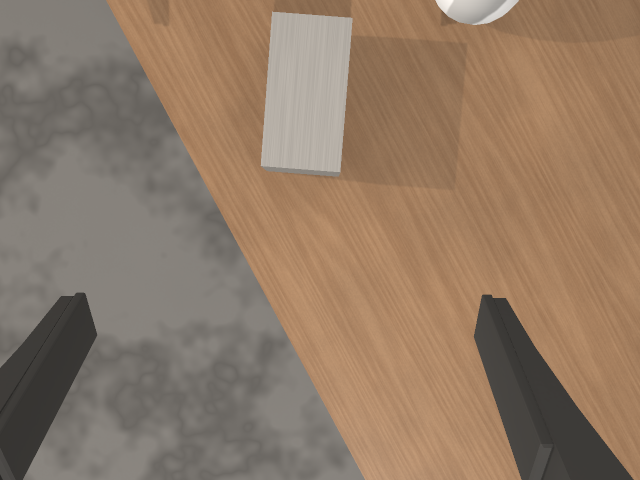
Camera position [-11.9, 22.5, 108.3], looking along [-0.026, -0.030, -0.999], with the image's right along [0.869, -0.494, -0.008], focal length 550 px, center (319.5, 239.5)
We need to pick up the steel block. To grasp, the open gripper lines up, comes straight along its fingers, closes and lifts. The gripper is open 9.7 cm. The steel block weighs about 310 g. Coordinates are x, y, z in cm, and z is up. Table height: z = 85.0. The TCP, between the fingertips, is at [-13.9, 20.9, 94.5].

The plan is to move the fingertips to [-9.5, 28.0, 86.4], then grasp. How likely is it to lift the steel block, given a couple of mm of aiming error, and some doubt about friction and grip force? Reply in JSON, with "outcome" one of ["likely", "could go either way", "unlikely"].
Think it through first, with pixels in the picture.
Open fingertips: [184, 65] and [431, 65]
Their height above the table: 1.4 cm
Way in: clear.
The fingers overlap it by 1.4 cm from their tips.
Width at the pads: 3.1 cm
Once gripped, the pads press on it head-on.
Weight: about 310 g
Center of mass: [307, 98]
The pads can hold that.
Answer: {"outcome": "likely"}
